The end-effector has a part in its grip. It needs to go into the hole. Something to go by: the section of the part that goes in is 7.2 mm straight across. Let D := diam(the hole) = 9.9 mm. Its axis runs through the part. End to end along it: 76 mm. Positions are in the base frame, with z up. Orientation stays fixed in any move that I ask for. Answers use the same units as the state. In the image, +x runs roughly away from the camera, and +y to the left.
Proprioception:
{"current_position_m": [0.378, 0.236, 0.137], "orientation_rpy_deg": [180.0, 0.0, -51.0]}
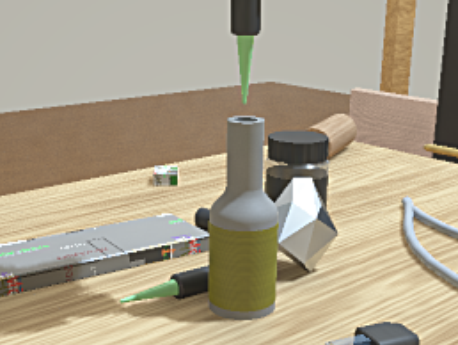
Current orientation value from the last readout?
[180.0, 0.0, -51.0]

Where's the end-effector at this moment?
[0.378, 0.236, 0.137]

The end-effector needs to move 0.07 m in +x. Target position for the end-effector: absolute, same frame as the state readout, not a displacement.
[0.448, 0.236, 0.137]
